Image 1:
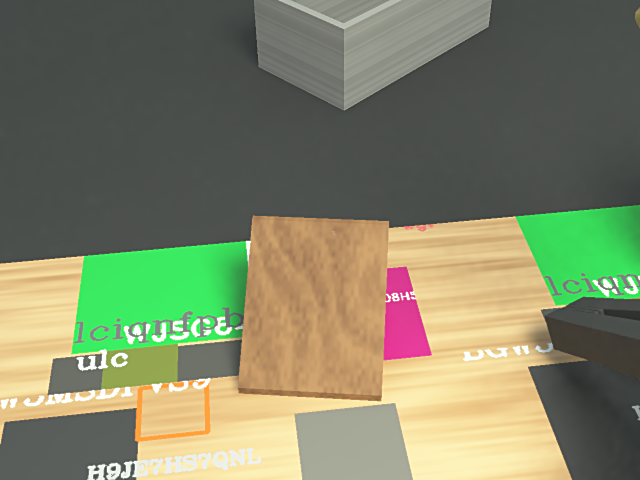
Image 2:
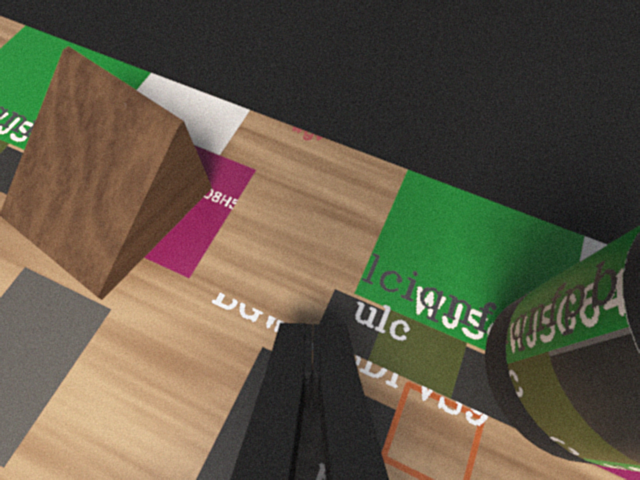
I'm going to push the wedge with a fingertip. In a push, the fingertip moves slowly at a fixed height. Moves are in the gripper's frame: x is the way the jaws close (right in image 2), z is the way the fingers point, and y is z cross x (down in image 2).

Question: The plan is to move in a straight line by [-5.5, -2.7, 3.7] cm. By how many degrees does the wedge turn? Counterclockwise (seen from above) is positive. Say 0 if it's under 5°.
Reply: 0
